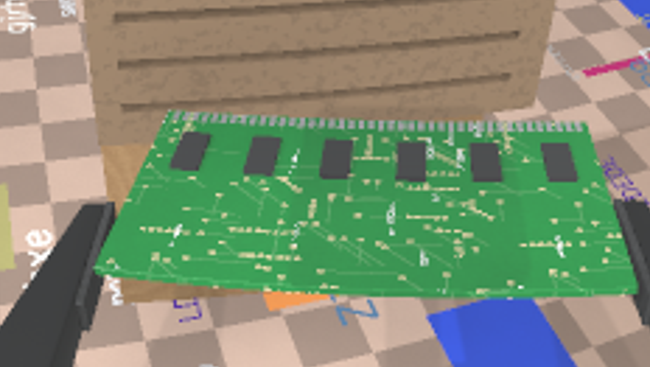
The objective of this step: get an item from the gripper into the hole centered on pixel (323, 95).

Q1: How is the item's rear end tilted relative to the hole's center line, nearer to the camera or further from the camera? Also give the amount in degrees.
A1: nearer, 15°

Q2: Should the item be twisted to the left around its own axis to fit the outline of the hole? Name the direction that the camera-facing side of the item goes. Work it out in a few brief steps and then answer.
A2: Across its leading end, its midline runs from (178, 113) to (575, 124)
Matched to the hole, that would run from (178, 105) to (574, 132)
So it's rolled about 3° to the left
Final answer: no

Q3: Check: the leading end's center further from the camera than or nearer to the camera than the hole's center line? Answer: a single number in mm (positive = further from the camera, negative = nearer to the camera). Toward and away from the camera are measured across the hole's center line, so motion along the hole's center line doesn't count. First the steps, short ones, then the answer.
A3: Leading end at (376, 123), hole at (323, 95)
Gap along the axis ≈ 14.5 mm
Pushed straight in, it lands at (360, 79)
Its miss has a component of 3.3 px nearer to the camera
Scale that way ≈ 3.46 px/mm
Offset = 3.3 / 3.46 = 1.0 mm
Final answer: -1.0

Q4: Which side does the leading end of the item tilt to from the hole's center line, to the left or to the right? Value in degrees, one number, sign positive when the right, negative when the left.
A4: 12

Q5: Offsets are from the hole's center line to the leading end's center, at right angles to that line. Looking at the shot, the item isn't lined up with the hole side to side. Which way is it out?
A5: Right

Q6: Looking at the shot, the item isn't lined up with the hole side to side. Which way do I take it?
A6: Left
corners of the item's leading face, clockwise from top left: (178, 110), (576, 121), (575, 127), (179, 116)
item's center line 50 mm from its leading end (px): (364, 277)
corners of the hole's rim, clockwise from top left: (127, 104), (506, 73), (504, 81), (128, 112)
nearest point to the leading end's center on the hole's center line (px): (337, 139)
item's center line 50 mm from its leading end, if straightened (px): (447, 312)
